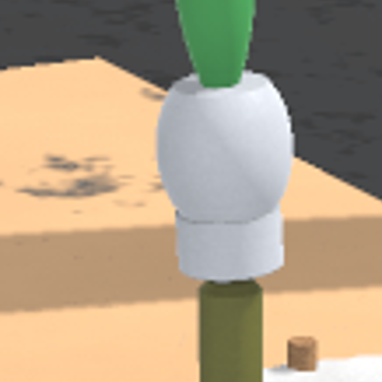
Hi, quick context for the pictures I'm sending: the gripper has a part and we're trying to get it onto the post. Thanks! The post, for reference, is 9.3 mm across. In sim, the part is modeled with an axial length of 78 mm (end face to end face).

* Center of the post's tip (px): (230, 279)
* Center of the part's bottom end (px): (231, 266)
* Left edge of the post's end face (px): (207, 279)
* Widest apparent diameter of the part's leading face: 105 px
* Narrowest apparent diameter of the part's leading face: 31 px
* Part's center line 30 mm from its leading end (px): (219, 59)
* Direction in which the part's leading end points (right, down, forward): [0.07, 0.91, 0.41]
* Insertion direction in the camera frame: [0.01, 0.92, 0.40]
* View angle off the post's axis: 74°
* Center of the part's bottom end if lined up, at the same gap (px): (230, 266)
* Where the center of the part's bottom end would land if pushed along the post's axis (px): (231, 279)
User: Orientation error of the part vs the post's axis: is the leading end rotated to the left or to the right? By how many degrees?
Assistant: Right, 3°
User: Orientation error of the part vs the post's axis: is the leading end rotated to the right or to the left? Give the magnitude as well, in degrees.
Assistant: Right, 3°
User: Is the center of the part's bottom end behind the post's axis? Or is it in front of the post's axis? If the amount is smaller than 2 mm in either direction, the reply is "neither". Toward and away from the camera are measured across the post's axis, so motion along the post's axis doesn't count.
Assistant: neither
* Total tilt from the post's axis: 3°
